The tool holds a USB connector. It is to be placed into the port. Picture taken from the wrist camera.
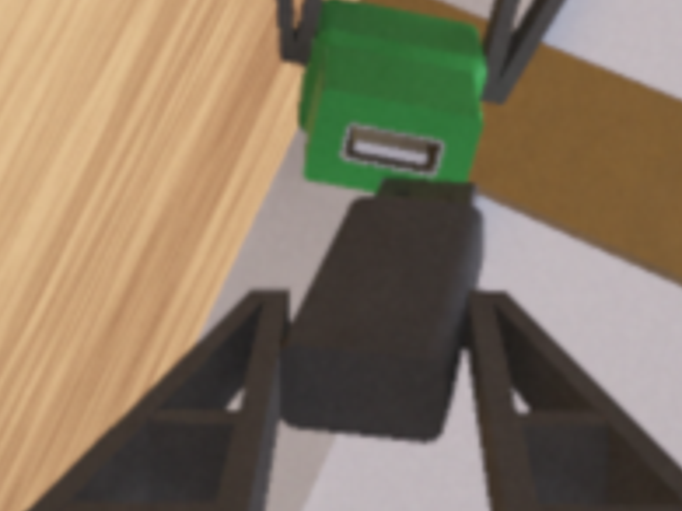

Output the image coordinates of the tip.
(429, 195)
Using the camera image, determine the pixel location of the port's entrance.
(392, 150)
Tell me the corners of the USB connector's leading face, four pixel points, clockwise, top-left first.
(382, 174), (477, 182), (476, 216), (382, 208)
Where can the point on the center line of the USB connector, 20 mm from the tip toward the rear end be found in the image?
(406, 262)
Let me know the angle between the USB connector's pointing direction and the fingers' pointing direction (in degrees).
10.6
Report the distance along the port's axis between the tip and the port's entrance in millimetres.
9.9 mm
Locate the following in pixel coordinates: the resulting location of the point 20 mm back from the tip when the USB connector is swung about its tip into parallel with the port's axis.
(437, 293)
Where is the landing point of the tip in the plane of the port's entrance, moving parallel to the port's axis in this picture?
(426, 154)
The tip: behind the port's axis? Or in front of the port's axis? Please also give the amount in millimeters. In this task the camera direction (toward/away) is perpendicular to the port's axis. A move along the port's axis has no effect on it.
0.9 mm behind
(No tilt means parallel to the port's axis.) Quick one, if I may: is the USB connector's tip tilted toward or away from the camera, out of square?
Away
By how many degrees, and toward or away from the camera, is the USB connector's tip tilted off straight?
11.7 degrees, away from the camera.
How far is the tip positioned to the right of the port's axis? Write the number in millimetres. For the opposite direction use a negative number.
4.4
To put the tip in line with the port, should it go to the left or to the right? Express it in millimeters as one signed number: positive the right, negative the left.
-4.4
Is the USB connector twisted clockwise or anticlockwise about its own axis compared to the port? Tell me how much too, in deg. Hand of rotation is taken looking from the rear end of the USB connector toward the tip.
12.6 deg anticlockwise
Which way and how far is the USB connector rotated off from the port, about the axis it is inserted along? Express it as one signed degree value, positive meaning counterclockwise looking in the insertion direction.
+12.6°
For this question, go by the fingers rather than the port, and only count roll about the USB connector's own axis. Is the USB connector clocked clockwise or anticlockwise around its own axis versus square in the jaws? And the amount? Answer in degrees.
0.8 deg clockwise
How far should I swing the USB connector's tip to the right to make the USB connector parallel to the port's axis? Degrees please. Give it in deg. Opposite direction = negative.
-9.4
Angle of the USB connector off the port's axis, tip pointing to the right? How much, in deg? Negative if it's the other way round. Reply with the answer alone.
9.4
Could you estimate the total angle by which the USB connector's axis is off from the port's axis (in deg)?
15.0
